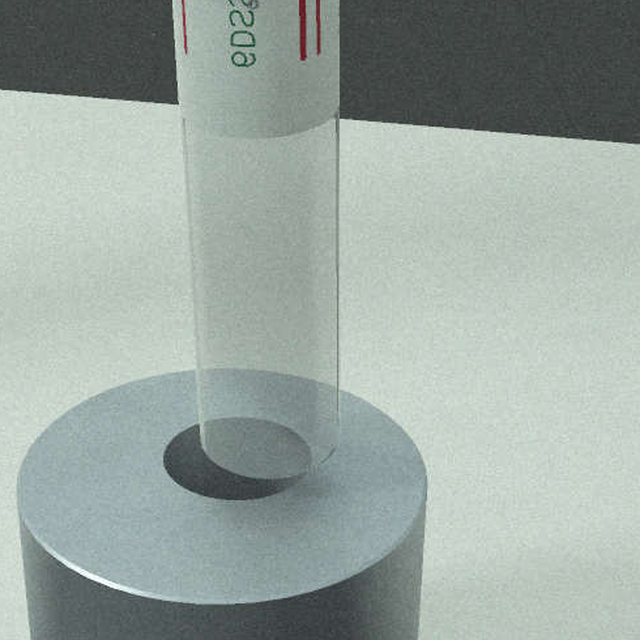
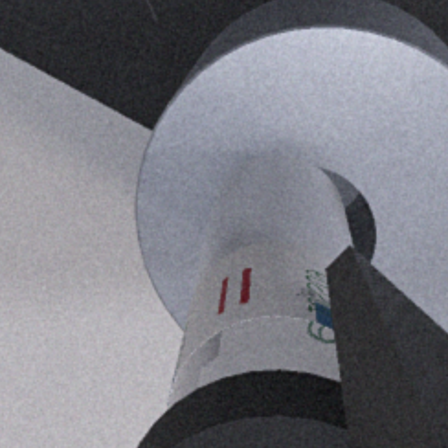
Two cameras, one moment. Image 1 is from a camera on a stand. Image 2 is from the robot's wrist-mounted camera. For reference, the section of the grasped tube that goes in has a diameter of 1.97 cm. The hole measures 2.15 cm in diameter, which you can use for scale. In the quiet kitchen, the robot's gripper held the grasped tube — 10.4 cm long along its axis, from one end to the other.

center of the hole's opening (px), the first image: [237, 457]
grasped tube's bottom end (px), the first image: [270, 440]
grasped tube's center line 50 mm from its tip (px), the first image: [259, 114]
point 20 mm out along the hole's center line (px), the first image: [236, 336]
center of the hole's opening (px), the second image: [304, 234]
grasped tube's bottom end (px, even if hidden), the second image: [277, 218]
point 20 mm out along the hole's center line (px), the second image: [302, 276]
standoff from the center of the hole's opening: 4 mm
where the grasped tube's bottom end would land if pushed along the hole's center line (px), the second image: [278, 210]
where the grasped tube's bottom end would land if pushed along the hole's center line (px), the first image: [270, 467]

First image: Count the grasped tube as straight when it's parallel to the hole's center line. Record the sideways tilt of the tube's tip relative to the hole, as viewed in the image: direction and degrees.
Right, 2°

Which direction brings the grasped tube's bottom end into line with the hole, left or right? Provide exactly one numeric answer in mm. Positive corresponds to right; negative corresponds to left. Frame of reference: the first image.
-5

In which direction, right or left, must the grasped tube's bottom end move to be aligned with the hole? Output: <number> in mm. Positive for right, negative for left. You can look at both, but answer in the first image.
-5

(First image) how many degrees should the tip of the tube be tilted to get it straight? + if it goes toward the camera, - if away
+3°

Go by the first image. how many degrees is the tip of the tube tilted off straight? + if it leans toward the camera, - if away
-3°

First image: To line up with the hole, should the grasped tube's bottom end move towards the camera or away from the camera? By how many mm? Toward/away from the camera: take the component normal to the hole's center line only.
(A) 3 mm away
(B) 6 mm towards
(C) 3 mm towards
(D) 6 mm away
A

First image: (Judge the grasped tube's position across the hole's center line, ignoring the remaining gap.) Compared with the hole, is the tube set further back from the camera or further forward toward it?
Further forward

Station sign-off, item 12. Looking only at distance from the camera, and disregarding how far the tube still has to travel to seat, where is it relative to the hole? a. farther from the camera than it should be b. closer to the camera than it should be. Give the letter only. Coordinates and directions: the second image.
b
